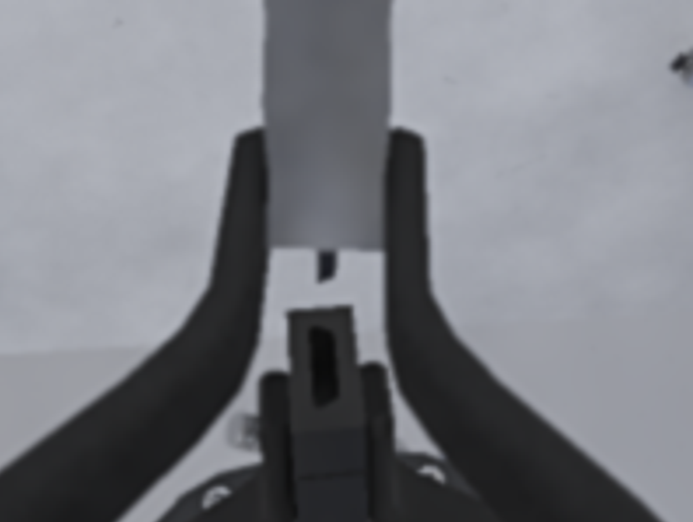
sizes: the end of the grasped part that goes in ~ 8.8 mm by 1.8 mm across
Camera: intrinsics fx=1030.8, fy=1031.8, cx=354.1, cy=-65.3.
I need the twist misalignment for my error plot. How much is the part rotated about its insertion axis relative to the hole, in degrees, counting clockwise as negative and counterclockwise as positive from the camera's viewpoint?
-7°
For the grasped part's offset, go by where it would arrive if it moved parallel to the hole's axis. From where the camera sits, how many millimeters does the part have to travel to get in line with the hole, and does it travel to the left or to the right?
0.9 mm, to the left
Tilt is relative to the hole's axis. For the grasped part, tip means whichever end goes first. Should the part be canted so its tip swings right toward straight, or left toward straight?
Right
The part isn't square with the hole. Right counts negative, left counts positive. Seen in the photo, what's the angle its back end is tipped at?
-2°
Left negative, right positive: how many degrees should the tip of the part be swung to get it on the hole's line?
2°
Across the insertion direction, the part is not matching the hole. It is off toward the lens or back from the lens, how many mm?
Toward the lens, 1.0 mm.
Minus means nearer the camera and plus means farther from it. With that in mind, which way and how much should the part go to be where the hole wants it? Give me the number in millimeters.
+1.0 mm
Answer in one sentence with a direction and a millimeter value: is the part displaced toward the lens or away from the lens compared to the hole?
It is displaced 1.0 mm toward the lens.
